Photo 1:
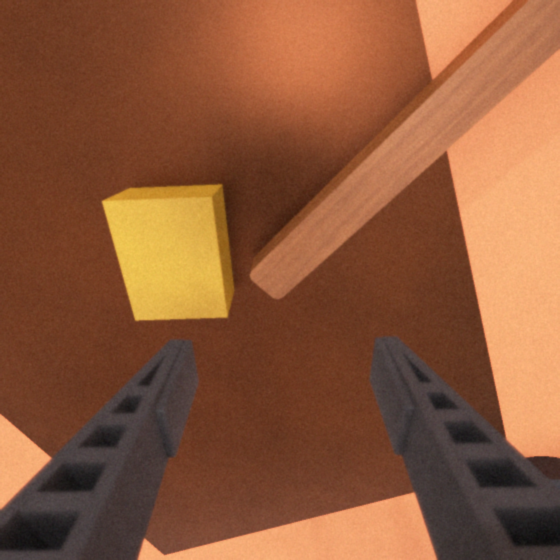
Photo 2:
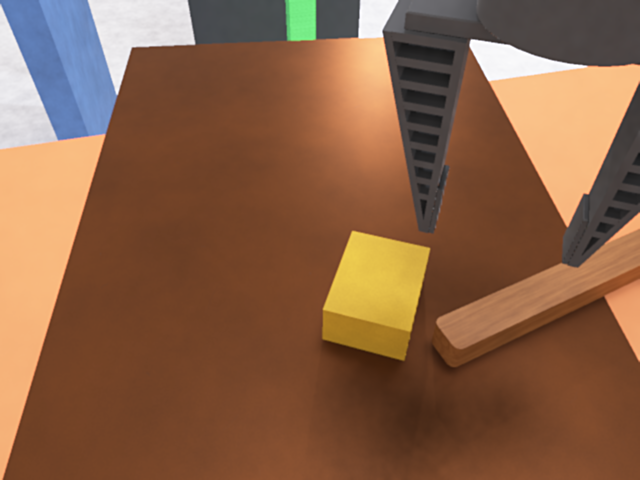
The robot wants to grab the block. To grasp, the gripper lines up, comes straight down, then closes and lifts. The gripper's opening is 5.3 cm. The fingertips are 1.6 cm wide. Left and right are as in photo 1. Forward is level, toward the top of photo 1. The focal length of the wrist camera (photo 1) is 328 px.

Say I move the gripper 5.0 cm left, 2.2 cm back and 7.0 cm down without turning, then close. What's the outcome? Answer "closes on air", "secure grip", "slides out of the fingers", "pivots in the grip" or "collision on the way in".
secure grip

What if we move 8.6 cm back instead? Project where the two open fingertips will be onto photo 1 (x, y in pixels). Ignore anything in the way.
(219, 522) and (346, 521)

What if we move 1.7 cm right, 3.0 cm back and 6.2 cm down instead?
(263, 327) and (367, 326)

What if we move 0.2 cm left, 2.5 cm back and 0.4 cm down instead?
(202, 410) and (354, 408)

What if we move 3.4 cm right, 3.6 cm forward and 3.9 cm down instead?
(304, 210) and (451, 207)

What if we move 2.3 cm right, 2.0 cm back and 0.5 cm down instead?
(274, 397) and (430, 395)

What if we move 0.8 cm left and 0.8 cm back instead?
(172, 380) and (341, 378)

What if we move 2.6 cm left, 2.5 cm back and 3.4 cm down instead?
(159, 353) and (283, 352)

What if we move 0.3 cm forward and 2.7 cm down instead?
(211, 306) and (354, 304)
